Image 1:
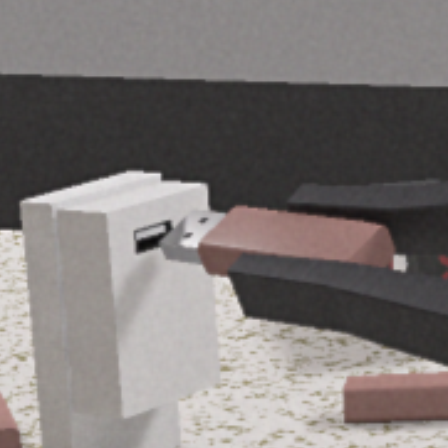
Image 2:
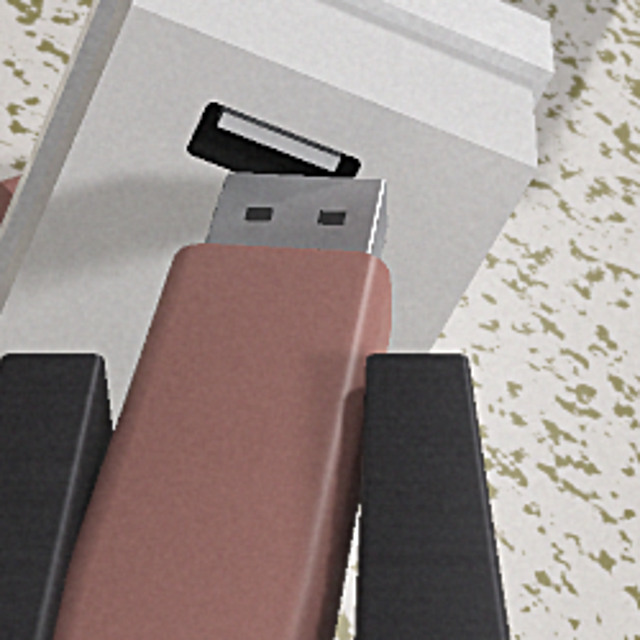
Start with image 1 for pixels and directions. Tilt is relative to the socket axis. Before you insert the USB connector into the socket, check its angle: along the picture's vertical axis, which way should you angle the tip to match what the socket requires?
Down

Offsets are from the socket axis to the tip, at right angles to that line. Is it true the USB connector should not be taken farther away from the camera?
Yes

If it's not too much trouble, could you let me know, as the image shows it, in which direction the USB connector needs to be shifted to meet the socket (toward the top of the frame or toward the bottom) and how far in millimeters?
Toward the bottom of the frame, 1 mm

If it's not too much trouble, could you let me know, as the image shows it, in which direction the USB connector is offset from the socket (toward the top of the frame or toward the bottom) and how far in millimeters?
Toward the top of the frame, 1 mm

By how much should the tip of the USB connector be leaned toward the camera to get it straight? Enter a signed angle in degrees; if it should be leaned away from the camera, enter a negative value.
5°

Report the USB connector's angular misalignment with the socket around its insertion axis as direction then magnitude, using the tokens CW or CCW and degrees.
CCW 25
